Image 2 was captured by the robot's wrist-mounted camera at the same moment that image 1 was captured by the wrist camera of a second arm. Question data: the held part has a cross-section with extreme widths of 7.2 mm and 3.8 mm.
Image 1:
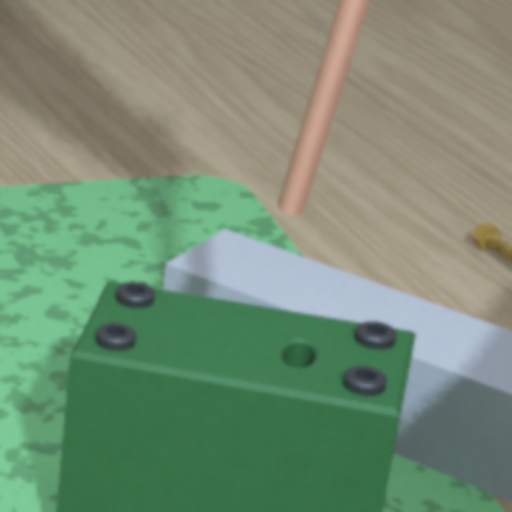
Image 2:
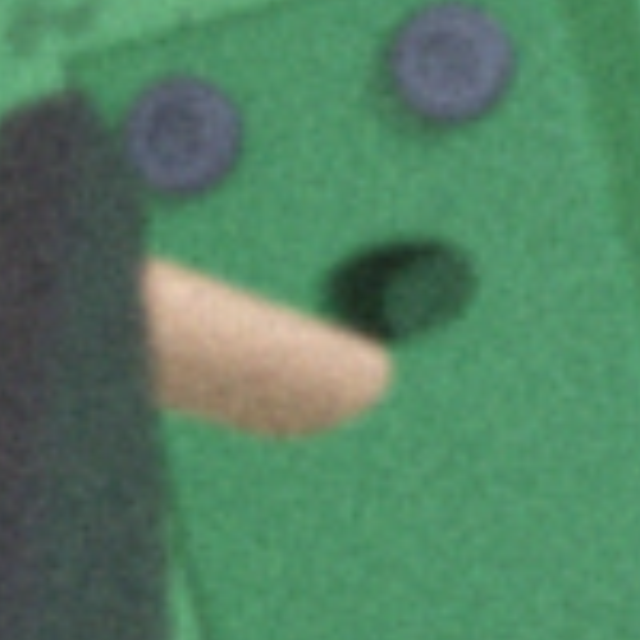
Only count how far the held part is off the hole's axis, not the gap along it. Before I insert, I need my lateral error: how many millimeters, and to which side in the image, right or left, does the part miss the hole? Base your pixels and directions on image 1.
4.1 mm, left
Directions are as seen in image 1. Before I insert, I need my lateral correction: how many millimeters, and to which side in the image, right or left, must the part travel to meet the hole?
4.1 mm, right
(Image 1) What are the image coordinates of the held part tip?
(291, 204)
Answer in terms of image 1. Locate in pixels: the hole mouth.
(298, 353)
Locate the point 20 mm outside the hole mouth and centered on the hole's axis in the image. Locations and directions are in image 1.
(317, 232)
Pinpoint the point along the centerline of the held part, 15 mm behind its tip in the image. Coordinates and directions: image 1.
(321, 107)
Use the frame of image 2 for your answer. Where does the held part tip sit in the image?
(308, 387)
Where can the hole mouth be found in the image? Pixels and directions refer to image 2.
(389, 293)
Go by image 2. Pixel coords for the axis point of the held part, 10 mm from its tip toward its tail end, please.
(234, 362)
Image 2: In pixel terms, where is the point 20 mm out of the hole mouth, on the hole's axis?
(299, 292)
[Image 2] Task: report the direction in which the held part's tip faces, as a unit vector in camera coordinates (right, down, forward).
[0.34, 0.29, 0.90]
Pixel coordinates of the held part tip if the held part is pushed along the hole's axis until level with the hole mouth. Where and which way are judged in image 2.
(414, 377)
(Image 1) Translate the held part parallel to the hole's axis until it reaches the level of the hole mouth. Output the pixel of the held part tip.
(269, 348)
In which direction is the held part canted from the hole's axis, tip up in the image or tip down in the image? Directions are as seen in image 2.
down
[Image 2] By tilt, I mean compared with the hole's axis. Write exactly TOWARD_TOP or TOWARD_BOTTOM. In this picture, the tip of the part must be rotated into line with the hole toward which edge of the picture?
TOWARD_TOP
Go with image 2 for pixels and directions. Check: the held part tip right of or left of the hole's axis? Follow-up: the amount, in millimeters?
1.2 mm right
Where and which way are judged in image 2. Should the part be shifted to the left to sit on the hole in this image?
Yes
